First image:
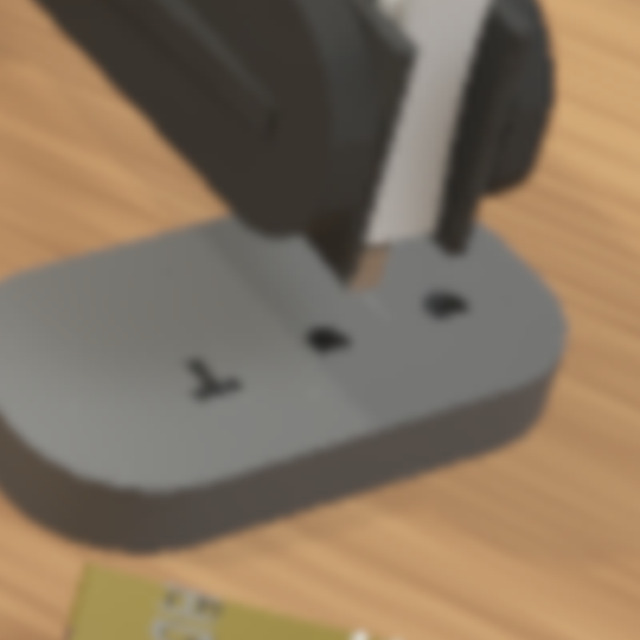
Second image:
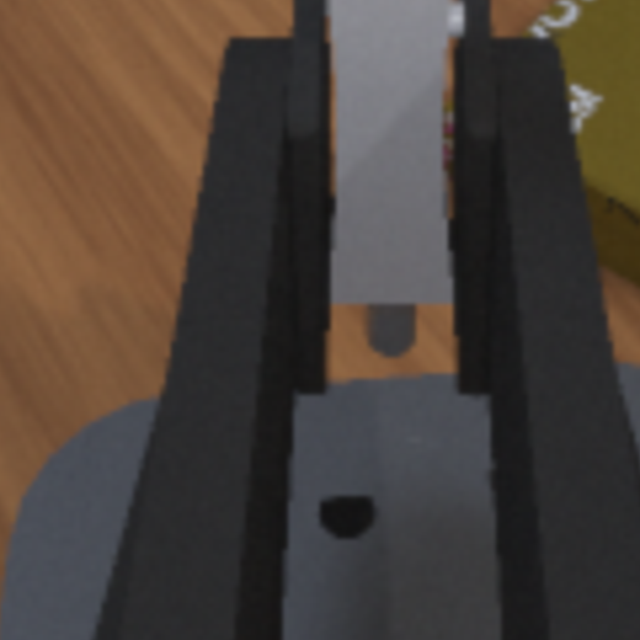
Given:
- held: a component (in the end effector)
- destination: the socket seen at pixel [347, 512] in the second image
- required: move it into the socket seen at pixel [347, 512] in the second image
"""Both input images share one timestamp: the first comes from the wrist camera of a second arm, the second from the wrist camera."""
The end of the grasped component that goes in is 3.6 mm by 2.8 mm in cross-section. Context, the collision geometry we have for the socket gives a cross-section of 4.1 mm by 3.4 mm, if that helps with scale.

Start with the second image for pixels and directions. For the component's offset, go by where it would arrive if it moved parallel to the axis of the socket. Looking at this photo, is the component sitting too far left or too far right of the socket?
It's sitting too far right.

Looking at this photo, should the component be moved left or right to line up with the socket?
It should be moved left.

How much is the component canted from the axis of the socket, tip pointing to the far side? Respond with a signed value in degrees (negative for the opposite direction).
1

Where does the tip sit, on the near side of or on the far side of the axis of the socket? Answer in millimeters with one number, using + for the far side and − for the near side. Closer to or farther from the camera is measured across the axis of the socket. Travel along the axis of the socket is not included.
5.4

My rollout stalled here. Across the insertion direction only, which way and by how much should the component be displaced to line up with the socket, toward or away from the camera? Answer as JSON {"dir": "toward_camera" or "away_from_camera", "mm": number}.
{"dir": "toward_camera", "mm": 5.4}
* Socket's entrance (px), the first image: (328,341)
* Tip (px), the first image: (357,282)
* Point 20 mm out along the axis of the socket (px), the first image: (376,164)
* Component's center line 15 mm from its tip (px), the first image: (395,141)
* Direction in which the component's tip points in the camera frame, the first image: [-0.06, 0.78, 0.63]
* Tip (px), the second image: (391,336)
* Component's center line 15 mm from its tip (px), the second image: (390,185)
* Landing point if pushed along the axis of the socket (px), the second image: (391,446)
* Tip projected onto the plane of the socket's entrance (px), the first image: (328,387)
